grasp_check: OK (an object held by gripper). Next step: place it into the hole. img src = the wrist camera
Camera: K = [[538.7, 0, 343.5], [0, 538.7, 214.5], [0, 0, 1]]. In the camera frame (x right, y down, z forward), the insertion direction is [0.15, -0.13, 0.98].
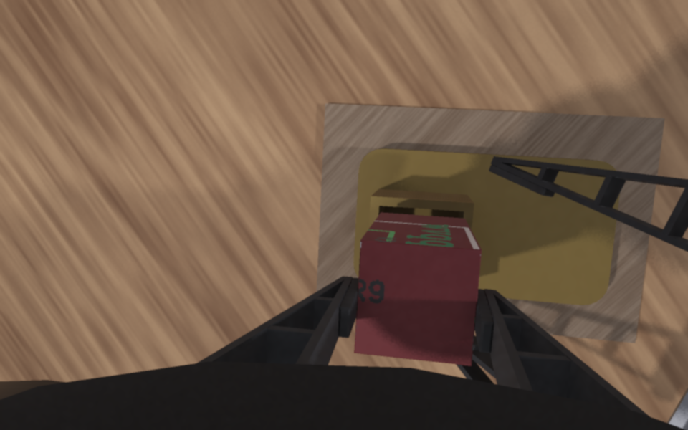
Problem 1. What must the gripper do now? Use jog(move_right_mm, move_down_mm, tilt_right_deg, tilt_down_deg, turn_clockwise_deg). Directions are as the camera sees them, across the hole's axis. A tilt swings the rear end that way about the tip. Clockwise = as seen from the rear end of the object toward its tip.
jog(-0.6, 0.0, 0, 0, 0)
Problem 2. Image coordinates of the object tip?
(419,256)
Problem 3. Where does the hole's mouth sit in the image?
(418,249)
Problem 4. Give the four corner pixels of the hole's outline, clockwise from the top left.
(379,205), (464,211), (457,294), (374,286)
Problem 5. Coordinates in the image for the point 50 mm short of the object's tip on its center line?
(416,299)
